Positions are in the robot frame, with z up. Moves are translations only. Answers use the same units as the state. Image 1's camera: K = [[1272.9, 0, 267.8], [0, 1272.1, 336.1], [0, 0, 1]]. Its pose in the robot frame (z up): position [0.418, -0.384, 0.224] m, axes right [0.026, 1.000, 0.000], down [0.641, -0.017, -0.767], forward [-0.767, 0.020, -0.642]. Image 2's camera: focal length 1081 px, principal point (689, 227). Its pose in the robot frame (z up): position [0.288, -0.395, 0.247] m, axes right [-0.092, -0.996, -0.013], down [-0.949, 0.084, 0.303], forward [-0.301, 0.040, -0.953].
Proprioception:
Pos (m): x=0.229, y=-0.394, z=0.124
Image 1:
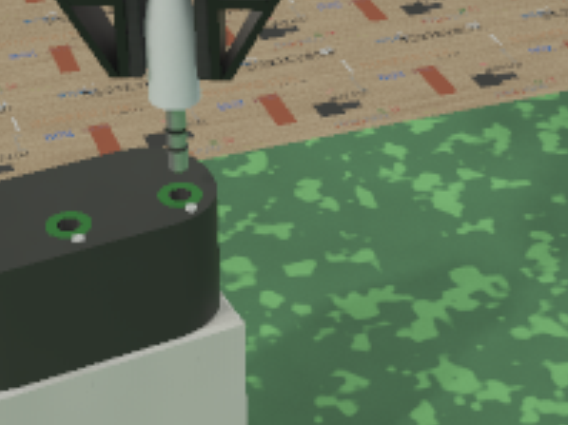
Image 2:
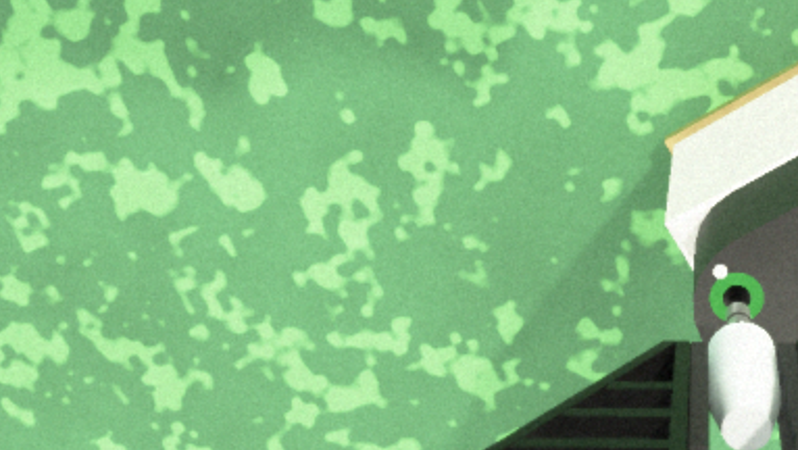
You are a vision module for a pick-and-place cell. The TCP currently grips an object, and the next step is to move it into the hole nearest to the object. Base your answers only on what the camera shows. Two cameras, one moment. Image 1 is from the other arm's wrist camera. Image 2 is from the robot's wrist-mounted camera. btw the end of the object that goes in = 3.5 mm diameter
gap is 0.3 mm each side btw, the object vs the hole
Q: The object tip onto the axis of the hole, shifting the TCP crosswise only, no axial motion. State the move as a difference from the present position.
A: x=0.000, y=0.000, z=0.000
